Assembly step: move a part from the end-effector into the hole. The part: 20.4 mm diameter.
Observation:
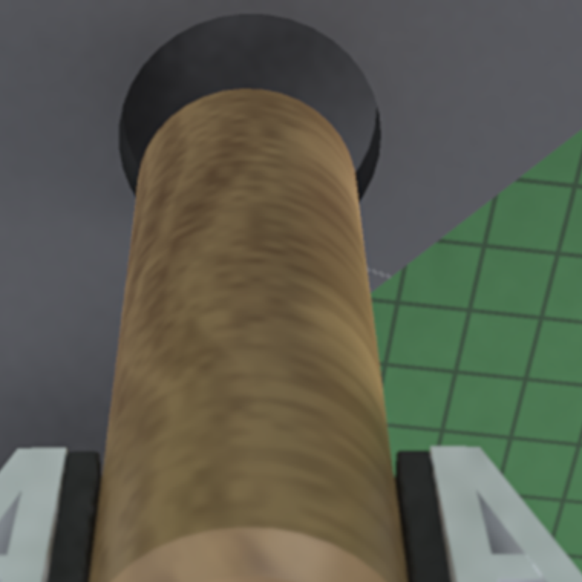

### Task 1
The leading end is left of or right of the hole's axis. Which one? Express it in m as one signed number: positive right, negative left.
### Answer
0.000

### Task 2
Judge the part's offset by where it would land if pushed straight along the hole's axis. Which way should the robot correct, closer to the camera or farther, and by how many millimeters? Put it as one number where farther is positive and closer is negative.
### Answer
-2 mm
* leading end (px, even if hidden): (246,182)
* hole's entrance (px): (249,141)
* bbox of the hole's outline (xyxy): [119, 14, 381, 257]
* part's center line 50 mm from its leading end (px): (247,489)
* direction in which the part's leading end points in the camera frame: [0.03, -0.56, 0.83]
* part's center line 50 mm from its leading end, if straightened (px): (247,489)
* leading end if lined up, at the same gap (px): (249,165)
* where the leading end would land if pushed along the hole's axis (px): (246,158)
